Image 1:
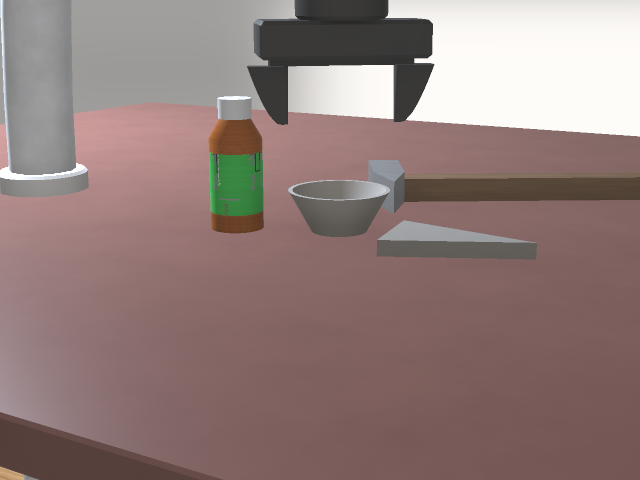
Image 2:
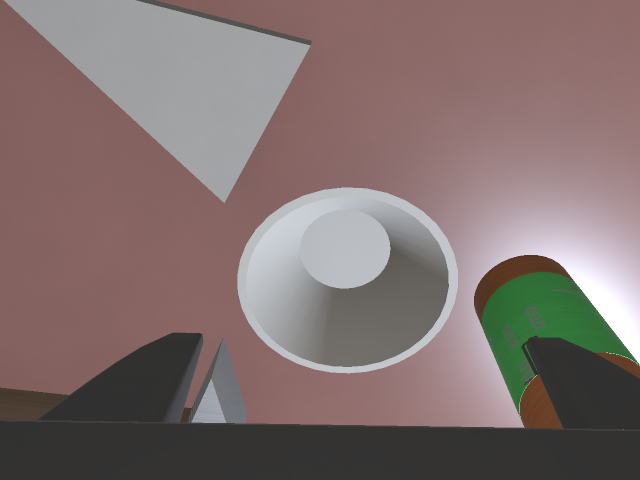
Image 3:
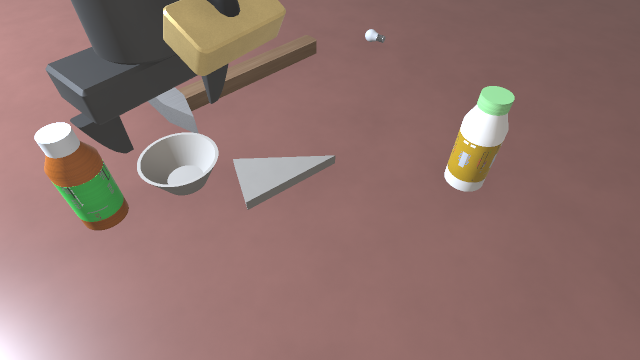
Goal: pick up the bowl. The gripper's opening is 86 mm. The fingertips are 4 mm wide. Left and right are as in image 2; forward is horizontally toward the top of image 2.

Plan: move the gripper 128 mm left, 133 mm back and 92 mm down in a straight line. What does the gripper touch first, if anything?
The hammer
